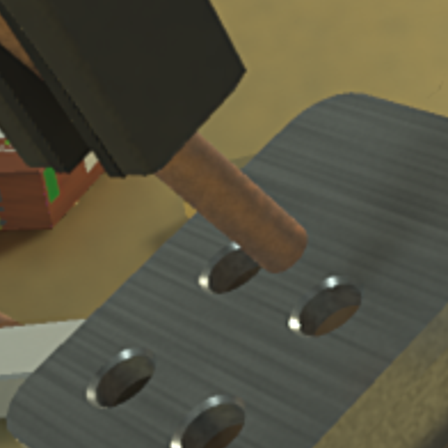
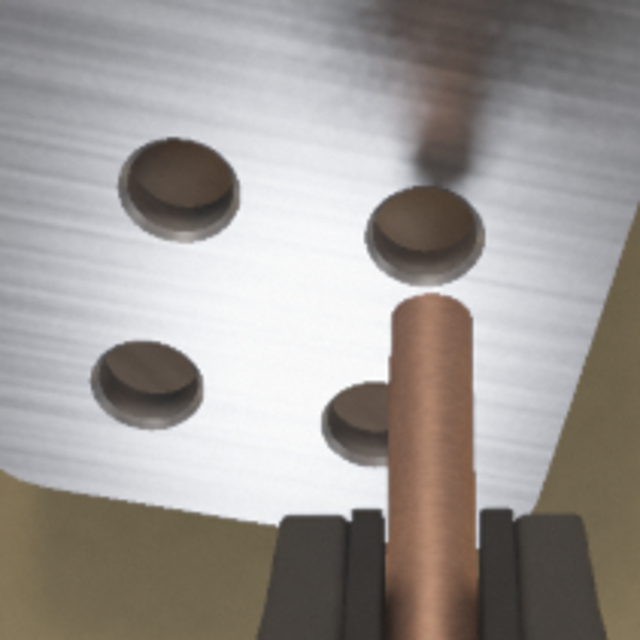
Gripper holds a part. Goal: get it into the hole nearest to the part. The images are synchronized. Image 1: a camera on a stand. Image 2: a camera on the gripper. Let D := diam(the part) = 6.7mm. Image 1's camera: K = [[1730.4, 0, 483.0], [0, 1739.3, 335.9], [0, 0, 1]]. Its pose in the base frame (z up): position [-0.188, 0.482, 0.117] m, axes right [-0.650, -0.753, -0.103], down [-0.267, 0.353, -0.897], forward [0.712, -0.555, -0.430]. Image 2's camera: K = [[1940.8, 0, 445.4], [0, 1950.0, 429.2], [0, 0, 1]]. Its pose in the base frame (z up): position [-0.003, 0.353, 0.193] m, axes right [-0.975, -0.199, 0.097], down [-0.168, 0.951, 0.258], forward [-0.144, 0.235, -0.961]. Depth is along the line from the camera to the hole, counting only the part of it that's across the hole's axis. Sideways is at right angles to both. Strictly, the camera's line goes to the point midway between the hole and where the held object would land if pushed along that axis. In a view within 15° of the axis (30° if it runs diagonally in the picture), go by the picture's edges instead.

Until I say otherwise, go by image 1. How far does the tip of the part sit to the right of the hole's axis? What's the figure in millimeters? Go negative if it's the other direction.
0
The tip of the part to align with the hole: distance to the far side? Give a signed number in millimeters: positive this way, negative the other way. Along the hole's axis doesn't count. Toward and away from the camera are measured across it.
+1
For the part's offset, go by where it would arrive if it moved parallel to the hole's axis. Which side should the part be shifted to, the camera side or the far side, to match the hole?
The far side, 1 mm.
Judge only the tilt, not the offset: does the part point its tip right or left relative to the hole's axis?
right
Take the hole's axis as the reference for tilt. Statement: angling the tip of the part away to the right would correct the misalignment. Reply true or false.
false
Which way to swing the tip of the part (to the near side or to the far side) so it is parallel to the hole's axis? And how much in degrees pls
7° to the near side
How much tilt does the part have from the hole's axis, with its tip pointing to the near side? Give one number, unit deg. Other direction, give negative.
-7
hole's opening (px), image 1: (326, 306)
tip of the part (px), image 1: (284, 248)
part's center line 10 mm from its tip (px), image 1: (232, 203)
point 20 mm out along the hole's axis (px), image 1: (246, 188)
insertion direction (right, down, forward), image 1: [0.41, 0.67, 0.62]
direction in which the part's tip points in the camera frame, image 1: [0.51, 0.48, 0.72]
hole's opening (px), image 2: (424, 237)
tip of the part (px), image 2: (431, 320)
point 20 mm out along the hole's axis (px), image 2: (424, 383)
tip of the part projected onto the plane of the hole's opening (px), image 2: (431, 245)
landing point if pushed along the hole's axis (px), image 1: (326, 310)
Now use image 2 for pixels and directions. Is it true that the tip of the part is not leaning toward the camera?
No
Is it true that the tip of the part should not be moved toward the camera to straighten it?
Yes
